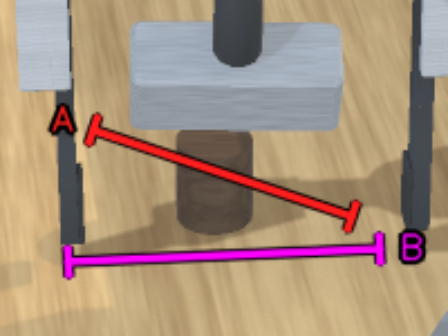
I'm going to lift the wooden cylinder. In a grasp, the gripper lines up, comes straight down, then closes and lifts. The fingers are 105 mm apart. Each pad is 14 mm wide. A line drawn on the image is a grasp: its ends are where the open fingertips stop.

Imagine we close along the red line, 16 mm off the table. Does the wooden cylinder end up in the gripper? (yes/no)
yes
